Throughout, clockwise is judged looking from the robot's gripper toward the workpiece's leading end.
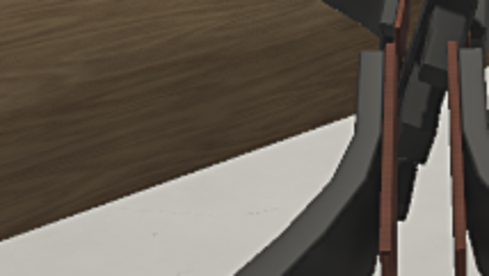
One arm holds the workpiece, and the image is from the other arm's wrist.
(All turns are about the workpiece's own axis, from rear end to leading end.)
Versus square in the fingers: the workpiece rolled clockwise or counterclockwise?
counterclockwise

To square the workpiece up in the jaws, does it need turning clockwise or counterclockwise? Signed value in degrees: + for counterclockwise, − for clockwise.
-17
